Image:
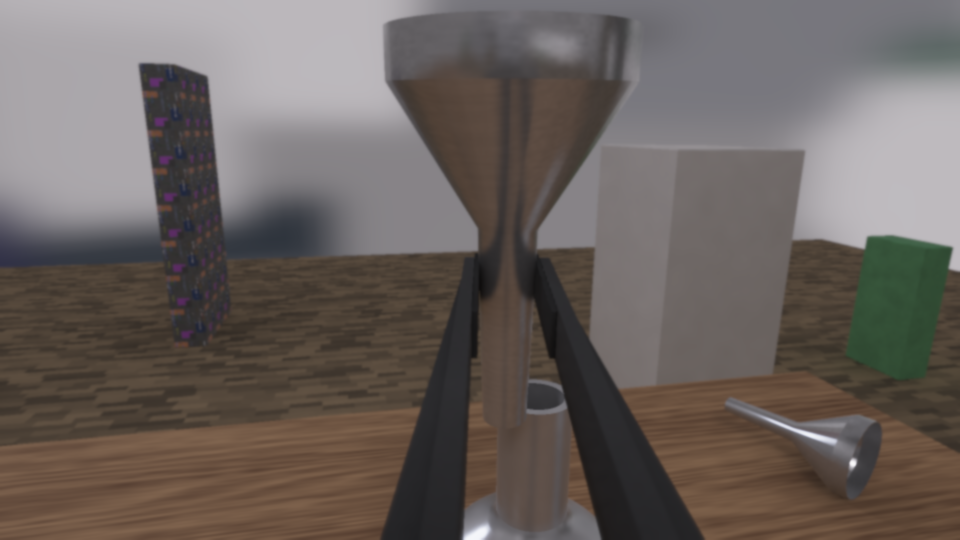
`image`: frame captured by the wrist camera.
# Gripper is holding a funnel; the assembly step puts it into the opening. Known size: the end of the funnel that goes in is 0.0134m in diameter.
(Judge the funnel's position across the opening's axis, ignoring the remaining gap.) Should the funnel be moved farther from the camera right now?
Yes

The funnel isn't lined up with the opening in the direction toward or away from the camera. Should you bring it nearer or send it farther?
Farther

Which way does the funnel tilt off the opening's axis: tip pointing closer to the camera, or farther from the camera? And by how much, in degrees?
farther, 4 degrees

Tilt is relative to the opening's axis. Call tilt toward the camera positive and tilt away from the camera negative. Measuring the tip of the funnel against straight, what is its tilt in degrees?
-4°

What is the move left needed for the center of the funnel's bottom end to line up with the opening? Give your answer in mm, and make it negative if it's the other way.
-7.8

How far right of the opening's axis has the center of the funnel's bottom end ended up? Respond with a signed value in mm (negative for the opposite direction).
-7.8

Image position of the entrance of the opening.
(535, 395)

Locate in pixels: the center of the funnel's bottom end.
(504, 415)

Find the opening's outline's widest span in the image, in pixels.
58 px

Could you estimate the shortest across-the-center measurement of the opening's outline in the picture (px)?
27 px

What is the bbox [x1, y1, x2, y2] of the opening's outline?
[506, 383, 564, 410]

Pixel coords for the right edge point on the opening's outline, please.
(564, 397)

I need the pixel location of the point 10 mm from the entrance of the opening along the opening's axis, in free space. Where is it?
(536, 361)

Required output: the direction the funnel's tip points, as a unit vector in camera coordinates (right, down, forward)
[0.00, 0.95, 0.30]

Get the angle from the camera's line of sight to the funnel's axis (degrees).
58 degrees

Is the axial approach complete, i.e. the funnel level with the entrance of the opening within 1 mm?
yes

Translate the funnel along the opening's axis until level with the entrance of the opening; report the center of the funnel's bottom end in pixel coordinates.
(504, 417)
